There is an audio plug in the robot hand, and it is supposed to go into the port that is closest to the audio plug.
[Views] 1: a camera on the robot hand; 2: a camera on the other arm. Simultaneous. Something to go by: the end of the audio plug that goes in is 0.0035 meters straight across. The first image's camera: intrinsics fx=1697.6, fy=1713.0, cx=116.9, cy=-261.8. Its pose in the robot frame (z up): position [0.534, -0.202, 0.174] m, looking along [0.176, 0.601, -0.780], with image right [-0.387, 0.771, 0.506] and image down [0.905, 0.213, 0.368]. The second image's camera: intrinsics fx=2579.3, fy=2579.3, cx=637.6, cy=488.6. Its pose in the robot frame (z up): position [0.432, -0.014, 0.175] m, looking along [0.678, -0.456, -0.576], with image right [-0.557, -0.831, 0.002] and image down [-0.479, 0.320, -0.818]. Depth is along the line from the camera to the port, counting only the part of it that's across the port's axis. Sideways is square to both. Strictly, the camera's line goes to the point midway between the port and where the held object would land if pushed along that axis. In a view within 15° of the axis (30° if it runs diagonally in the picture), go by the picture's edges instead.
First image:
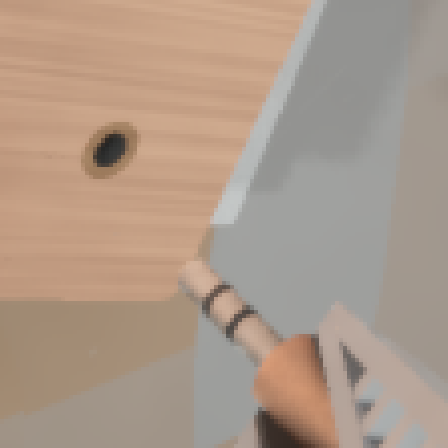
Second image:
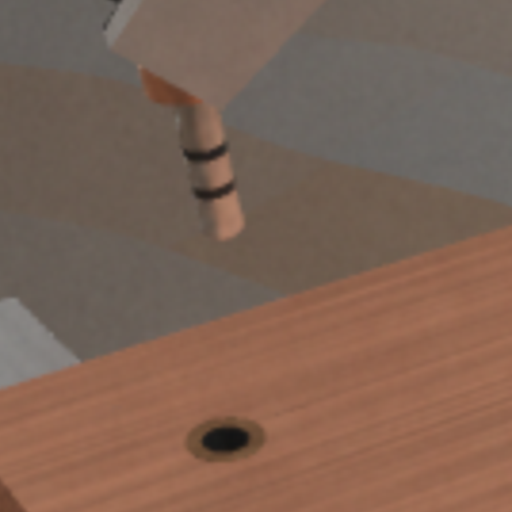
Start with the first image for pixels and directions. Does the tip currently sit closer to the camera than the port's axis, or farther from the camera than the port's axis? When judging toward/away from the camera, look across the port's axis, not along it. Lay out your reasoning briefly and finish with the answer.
The first image: tip at [189, 271], port at [110, 150]
The second image: tip at [224, 232], port at [225, 439]
Let g be the gap along the axis, d the offset away from the first image's camera, and s the offset to the right in the first image
s ≈ -2.0 mm
In the first image it looks 13.2 mm out along the axis: 0.74 g + 0.67 d + 0.01 s = 13.2
In the second image it looks 1.7 mm across the axis (right is positive): -0.99 d - 0.15 s = 1.7
Solving: g = 19.1 mm, d = -1.4 mm
Answer: Closer
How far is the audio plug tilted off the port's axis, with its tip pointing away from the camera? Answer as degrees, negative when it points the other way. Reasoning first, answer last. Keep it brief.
Tip at [189, 271]
10 mm back along its center line: [256, 339]
If it were straight, that would be at [248, 339]
The difference has a component of 6.3 px farther from the camera
At about 6.67 px/mm, that's 6.3 / 6.67 = 0.9 mm
Its back end leans asin(0.9 / 10) = 5° that way, so its tip points closer to the camera
Answer: -5
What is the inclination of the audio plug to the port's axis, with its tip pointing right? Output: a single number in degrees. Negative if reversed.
-3
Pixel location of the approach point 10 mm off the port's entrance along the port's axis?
[160, 206]
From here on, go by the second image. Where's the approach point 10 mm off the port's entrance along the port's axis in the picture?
[214, 340]
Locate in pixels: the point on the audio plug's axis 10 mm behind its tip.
[200, 126]
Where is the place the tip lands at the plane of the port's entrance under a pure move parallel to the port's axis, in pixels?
[244, 426]
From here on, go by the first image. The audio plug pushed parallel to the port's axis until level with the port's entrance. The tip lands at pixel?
[89, 157]
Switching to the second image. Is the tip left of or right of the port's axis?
Right
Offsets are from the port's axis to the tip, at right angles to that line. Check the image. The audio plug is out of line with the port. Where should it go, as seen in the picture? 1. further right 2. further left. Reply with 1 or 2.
2
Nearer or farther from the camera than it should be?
farther
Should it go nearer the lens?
Yes
